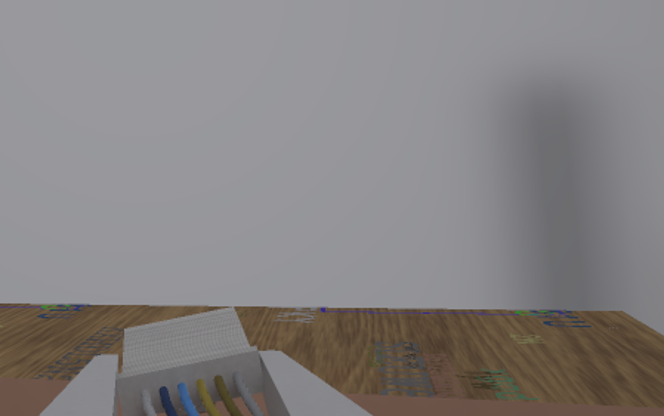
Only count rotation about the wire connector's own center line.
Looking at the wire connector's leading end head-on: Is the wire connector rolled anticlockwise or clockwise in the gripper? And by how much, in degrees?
9.8° clockwise
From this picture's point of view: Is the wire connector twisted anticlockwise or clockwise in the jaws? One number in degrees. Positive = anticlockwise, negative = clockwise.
9.8
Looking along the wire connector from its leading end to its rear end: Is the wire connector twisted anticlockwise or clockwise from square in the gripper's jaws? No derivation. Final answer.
clockwise
